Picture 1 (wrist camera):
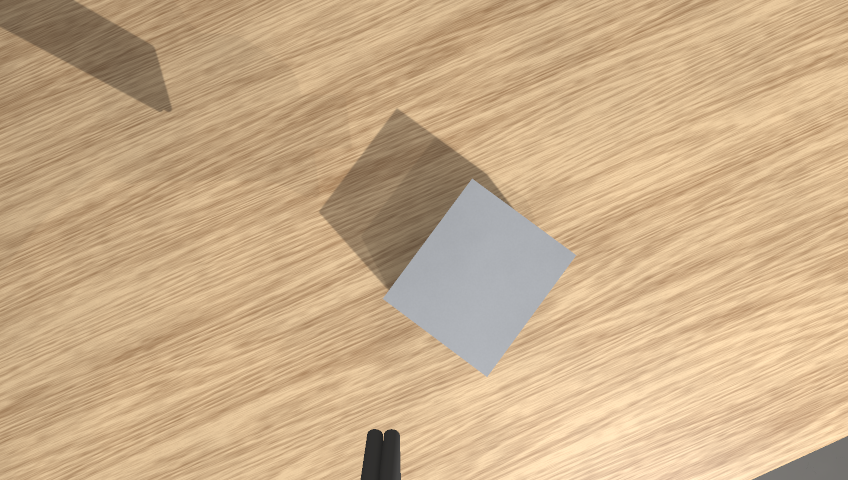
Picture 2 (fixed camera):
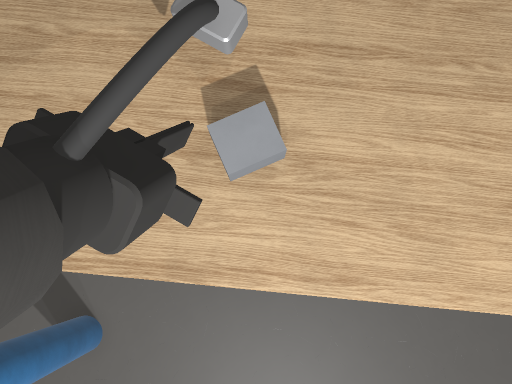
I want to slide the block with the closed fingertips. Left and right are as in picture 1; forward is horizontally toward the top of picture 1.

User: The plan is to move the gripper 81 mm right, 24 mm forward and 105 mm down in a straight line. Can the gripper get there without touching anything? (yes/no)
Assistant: yes
